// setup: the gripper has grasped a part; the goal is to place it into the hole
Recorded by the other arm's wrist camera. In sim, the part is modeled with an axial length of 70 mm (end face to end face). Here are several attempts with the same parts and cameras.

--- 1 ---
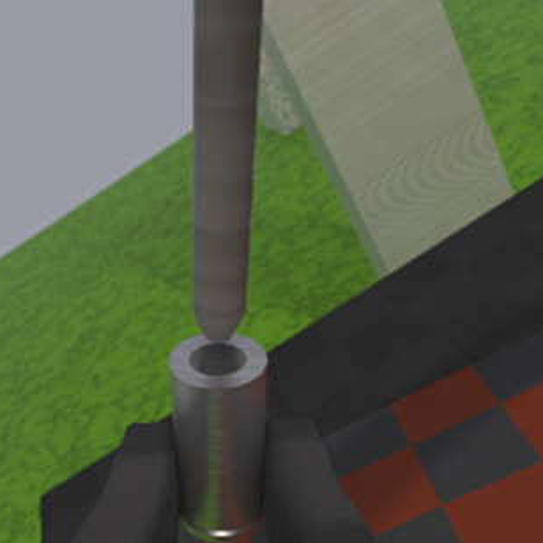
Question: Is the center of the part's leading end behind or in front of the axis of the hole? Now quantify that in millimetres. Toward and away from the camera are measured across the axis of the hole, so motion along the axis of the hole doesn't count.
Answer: in front, 0.3 mm
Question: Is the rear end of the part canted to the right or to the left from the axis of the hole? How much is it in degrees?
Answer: right, 2.7°
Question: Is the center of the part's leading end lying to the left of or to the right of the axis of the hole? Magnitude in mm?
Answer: right, 0.1 mm
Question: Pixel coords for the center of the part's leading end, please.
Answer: [217, 335]
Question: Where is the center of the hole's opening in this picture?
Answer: [217, 359]
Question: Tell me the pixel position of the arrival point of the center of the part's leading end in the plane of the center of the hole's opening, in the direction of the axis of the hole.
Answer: [218, 360]

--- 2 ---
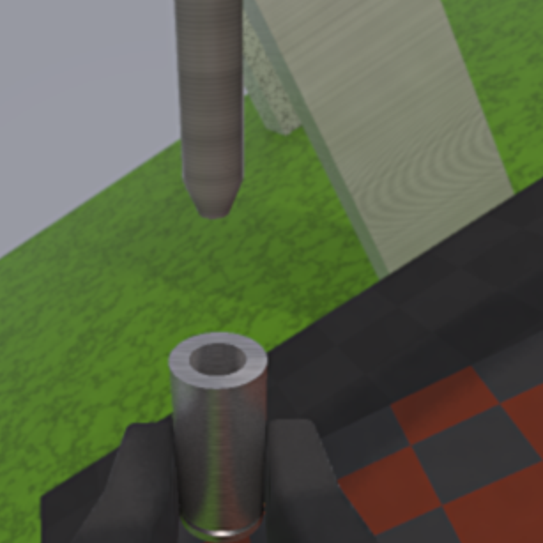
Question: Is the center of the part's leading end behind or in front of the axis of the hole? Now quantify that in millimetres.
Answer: 0.0 mm
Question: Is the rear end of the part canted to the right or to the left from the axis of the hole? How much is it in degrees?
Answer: 0.0°
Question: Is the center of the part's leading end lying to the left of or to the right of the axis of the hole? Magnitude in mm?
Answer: 0.0 mm
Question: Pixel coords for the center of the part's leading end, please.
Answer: [214, 212]
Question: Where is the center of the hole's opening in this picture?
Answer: [217, 359]
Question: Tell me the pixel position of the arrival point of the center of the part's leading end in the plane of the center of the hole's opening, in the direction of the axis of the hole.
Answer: [217, 359]

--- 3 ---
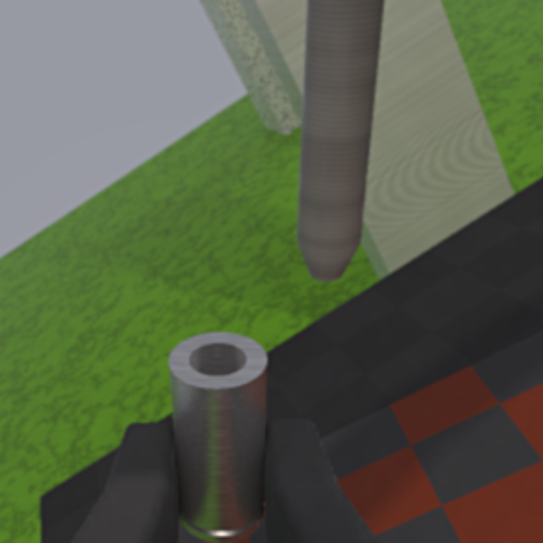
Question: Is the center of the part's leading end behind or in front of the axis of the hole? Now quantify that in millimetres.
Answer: in front, 7.4 mm
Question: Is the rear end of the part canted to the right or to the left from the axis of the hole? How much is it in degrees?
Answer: 0.0°
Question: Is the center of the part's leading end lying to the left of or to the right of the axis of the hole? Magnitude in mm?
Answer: right, 16.6 mm
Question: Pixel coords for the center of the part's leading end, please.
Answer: [325, 273]
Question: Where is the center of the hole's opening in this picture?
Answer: [217, 359]
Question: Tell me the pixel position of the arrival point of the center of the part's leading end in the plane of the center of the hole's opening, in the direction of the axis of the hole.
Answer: [317, 387]

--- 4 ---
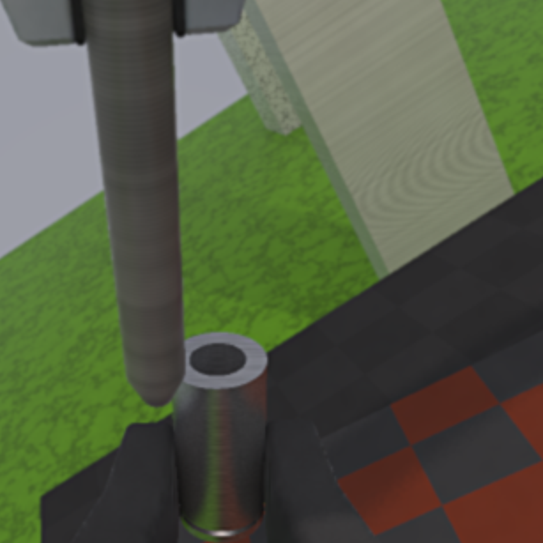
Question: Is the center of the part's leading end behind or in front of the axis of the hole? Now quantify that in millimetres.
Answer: in front, 15.0 mm
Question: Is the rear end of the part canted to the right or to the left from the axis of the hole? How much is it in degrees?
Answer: right, 0.8°
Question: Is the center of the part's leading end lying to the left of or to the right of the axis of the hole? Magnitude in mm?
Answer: left, 10.0 mm
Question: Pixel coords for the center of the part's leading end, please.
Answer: [157, 396]
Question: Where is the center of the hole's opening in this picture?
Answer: [217, 359]
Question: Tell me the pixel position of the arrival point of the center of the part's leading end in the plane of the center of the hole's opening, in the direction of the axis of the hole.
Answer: [159, 417]

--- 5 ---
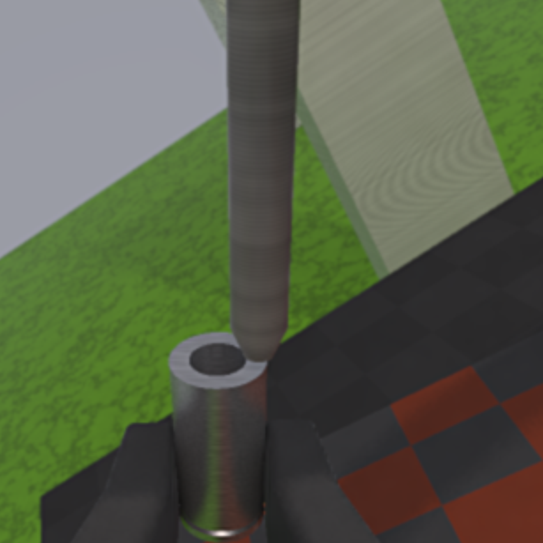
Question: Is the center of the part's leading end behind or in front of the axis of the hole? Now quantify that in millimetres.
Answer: in front, 6.9 mm
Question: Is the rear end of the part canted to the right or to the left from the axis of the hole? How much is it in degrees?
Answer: 0.0°
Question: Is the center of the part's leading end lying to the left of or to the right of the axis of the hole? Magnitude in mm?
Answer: right, 6.7 mm
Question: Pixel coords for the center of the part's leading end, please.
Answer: [258, 354]
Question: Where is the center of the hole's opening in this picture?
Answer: [217, 359]
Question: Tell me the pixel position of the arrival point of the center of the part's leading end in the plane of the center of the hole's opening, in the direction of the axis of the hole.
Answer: [258, 383]

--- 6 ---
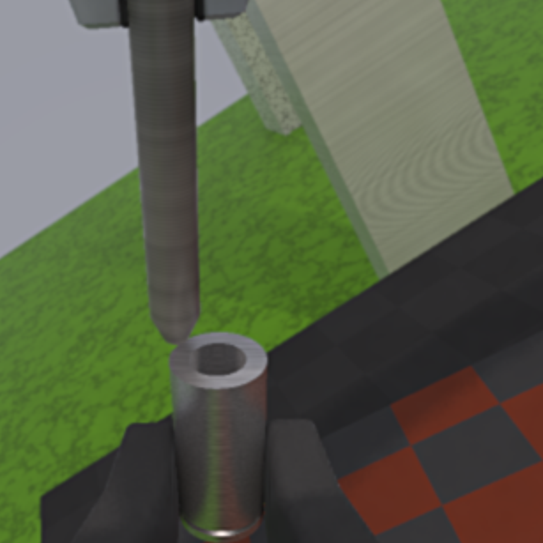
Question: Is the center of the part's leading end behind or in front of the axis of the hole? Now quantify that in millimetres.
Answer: behind, 7.1 mm
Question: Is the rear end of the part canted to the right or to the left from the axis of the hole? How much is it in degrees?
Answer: right, 0.9°
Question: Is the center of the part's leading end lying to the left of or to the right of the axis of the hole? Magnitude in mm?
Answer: left, 7.1 mm
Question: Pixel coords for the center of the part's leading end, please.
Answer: [176, 336]
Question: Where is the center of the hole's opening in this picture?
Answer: [217, 359]
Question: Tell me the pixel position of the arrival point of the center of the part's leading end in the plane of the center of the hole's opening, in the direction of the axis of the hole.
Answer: [176, 338]

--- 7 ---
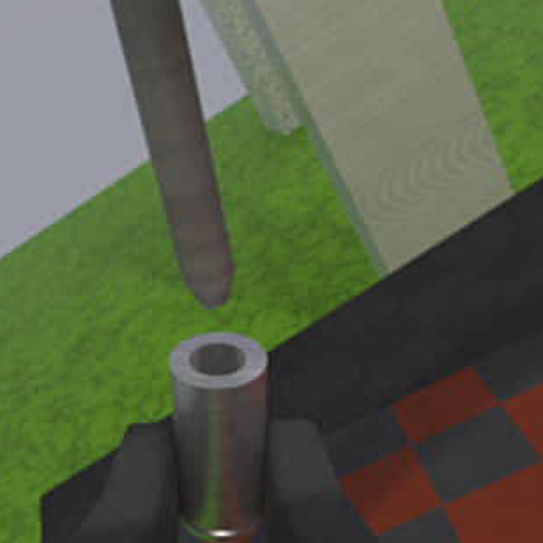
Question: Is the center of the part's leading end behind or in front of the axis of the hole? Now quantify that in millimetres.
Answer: behind, 1.9 mm
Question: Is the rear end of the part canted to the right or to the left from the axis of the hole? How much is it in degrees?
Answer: left, 9.9°
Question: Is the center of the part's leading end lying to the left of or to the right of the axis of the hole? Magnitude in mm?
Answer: left, 0.3 mm
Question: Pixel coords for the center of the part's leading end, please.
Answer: [214, 300]
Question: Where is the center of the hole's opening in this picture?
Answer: [217, 359]
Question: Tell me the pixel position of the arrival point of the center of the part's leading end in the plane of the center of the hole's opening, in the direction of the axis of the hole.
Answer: [216, 352]

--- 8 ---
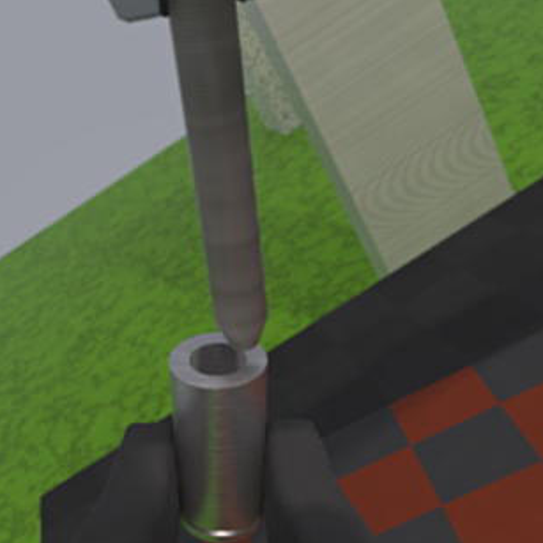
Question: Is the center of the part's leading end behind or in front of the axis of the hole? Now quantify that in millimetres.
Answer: behind, 0.9 mm
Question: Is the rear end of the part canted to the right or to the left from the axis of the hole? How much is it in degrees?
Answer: left, 5.9°
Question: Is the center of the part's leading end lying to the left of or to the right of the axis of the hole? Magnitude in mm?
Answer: right, 4.6 mm
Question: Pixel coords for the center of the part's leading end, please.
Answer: [244, 343]
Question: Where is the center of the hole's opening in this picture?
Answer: [217, 359]
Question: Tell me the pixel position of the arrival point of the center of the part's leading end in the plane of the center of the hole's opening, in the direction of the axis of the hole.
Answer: [244, 355]
